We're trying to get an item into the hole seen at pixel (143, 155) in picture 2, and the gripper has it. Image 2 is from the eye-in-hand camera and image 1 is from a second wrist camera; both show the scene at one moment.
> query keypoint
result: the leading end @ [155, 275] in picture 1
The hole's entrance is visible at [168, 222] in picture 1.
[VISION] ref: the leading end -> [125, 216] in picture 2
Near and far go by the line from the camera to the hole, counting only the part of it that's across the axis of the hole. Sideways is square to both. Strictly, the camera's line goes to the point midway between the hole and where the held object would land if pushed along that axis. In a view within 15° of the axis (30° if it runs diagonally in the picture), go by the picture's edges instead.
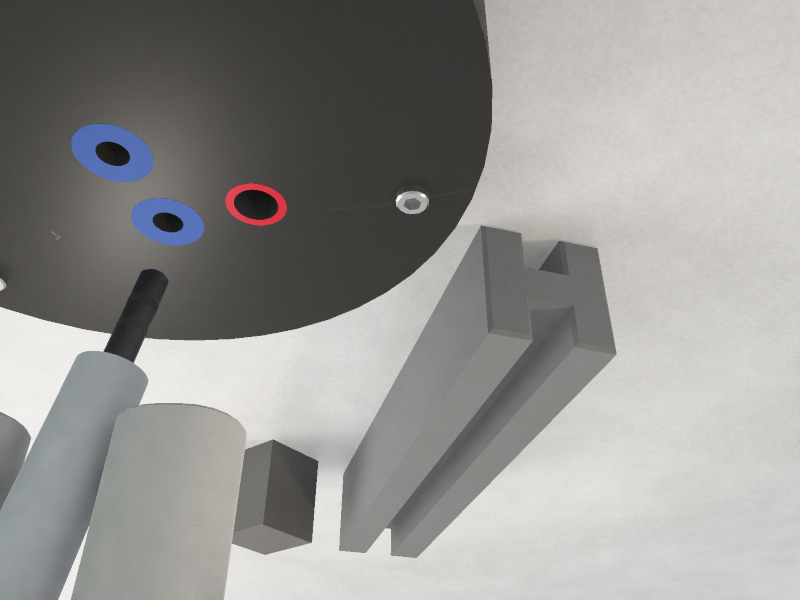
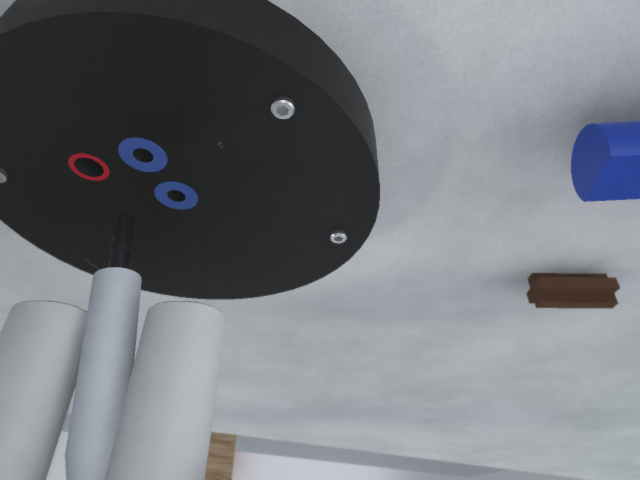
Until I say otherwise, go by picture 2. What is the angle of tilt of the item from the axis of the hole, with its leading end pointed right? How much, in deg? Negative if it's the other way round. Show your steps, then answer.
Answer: Leading end at [125, 216]
30 mm back along its center line: [107, 365]
If it were straight, that would be at [77, 364]
The difference has a component of 28.7 px right
At about 6.75 px/mm, that's 28.7 / 6.75 = 4.3 mm
Its tail end leans asin(4.3 / 30) = 8° that way, so its leading end points left
Answer: -8
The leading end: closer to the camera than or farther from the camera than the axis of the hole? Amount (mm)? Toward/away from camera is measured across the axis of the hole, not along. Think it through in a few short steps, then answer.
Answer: Picture 2: leading end at [125, 216], hole at [143, 155]
Picture 1: leading end at [155, 275], hole at [168, 222]
Let g be the gap along the axis, d the offset away from picture 2's camera, and s the offset to the right in picture 2
s ≈ 0.4 mm
In picture 2 it looks 12.5 mm out along the axis: 0.74 g + 0.67 d = 12.5
In picture 1 it looks 6.6 mm out along the axis: 0.78 g - 0.63 d - 0.07 s = 6.6
Solving: g = 12.5 mm, d = 4.9 mm
Answer: farther, 4.9 mm
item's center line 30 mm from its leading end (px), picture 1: [49, 508]
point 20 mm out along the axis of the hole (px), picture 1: [136, 347]
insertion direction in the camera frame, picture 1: [0.01, -0.82, 0.58]
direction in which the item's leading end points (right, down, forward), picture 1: [0.15, -0.78, 0.60]
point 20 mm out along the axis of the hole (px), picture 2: [117, 234]
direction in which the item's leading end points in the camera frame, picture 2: [-0.13, -0.83, 0.54]
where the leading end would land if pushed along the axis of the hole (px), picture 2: [140, 170]
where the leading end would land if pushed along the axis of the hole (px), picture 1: [174, 200]
